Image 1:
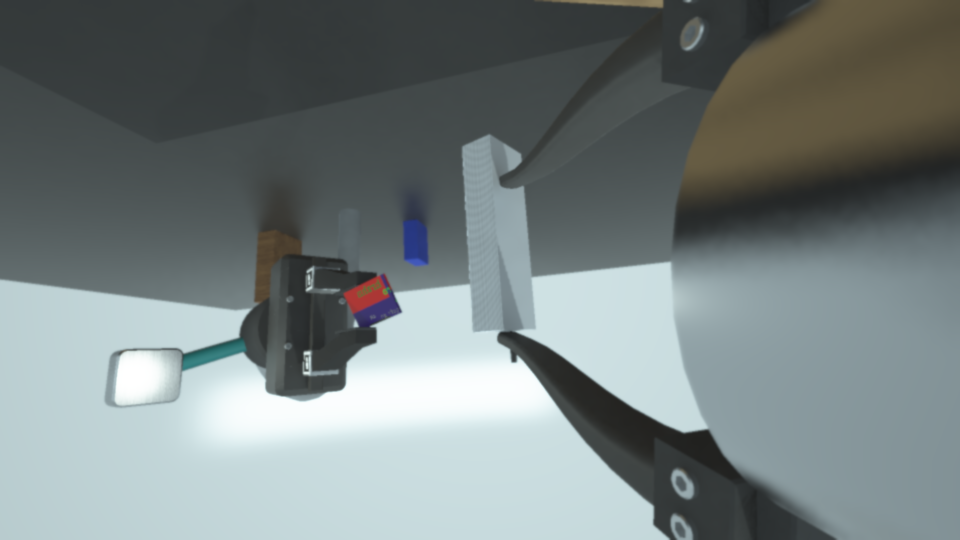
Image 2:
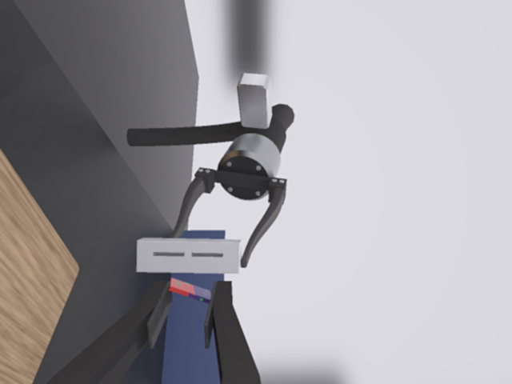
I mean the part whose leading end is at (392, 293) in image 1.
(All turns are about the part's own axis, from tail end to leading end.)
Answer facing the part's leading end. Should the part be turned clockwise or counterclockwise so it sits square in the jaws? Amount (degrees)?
clockwise, 20.6°

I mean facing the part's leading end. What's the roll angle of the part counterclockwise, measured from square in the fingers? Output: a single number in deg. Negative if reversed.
20.6

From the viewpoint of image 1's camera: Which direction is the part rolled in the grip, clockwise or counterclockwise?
counterclockwise

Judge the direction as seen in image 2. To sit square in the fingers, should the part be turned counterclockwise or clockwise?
counterclockwise
